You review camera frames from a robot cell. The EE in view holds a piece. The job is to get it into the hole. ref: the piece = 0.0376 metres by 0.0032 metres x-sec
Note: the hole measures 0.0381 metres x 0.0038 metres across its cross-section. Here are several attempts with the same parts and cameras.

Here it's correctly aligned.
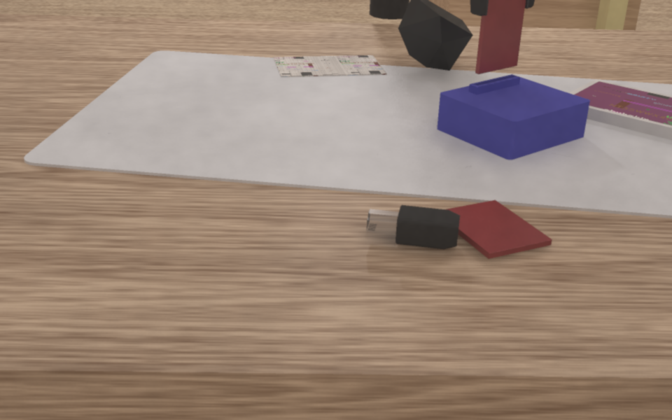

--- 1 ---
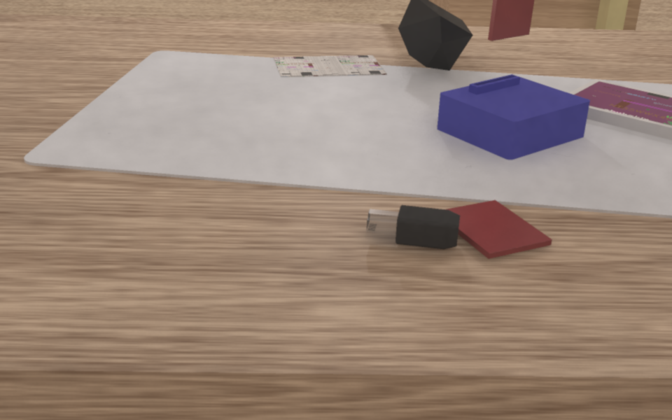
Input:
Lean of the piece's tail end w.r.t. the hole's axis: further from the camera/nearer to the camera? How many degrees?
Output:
further, 1°

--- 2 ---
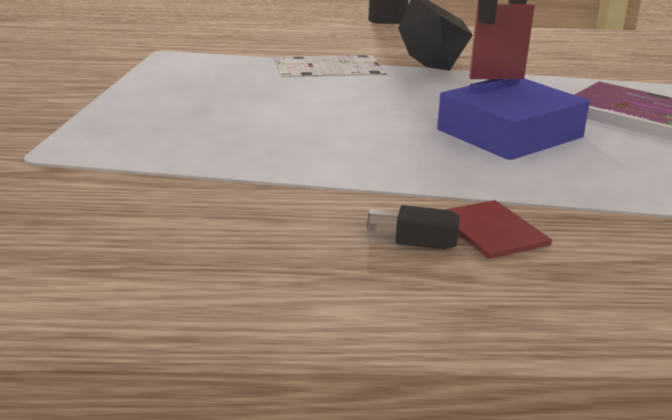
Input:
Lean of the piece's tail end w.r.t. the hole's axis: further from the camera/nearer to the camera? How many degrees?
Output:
0°

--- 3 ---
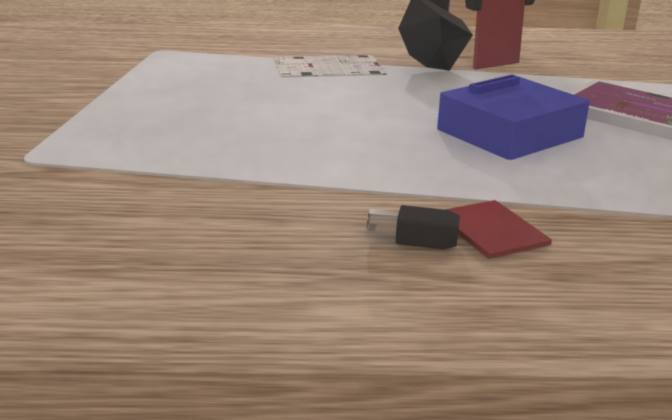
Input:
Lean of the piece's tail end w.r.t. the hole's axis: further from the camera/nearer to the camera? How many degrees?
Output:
further, 2°

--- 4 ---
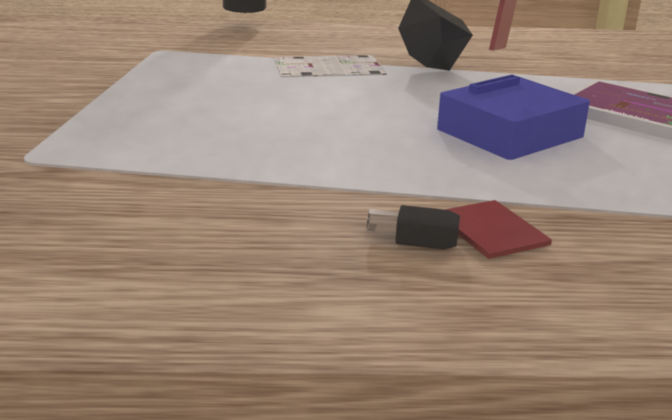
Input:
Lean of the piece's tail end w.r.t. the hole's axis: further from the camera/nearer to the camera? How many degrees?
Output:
further, 9°

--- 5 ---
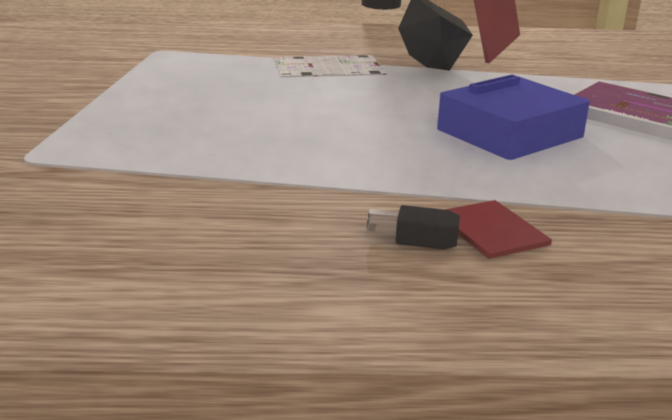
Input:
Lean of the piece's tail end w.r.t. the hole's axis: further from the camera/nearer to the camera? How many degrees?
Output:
nearer, 15°

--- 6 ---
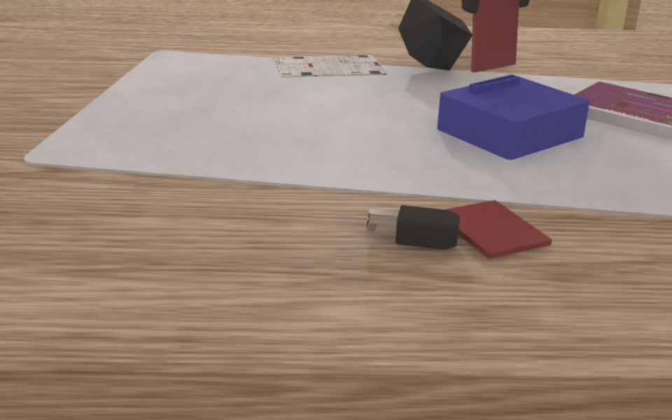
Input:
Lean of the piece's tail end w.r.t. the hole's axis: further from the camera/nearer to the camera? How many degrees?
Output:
further, 3°

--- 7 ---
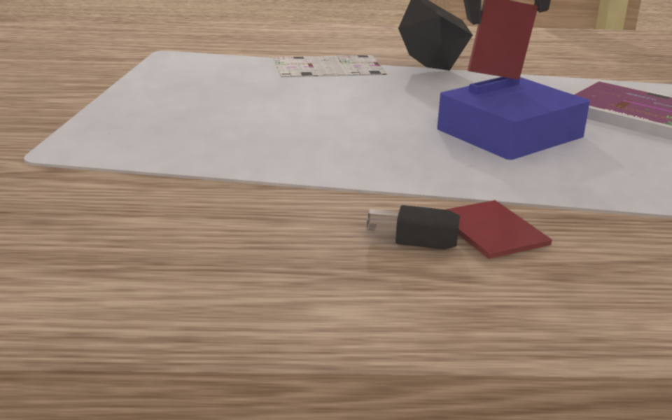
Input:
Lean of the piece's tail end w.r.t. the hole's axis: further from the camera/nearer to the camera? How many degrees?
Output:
further, 11°
